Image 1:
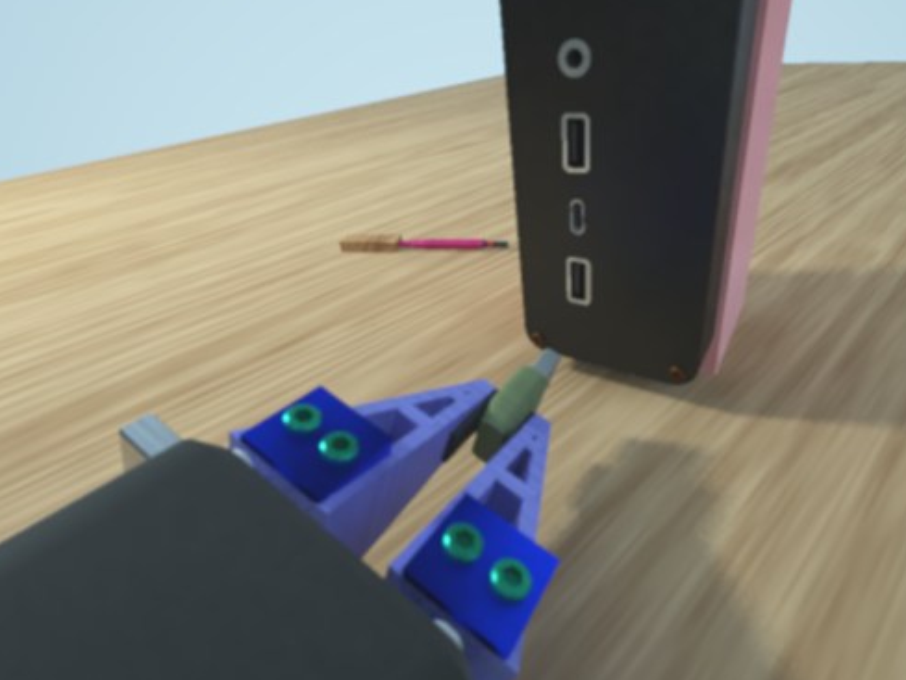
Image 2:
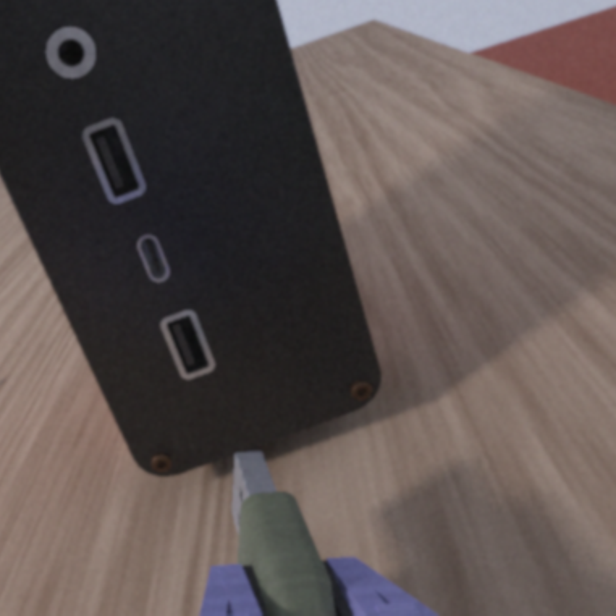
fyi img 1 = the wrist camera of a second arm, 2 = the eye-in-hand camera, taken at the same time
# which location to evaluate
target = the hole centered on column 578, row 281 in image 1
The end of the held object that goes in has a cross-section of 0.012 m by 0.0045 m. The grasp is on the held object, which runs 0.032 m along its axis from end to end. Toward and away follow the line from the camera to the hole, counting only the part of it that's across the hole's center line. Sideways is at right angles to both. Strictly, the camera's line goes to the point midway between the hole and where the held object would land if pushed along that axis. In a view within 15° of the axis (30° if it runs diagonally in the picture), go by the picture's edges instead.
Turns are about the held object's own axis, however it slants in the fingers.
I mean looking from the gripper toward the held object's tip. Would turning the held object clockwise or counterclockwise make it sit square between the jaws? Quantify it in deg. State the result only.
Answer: 0 degrees
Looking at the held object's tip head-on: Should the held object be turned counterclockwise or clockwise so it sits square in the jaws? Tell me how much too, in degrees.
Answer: 0 degrees
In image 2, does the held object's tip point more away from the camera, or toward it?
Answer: Away
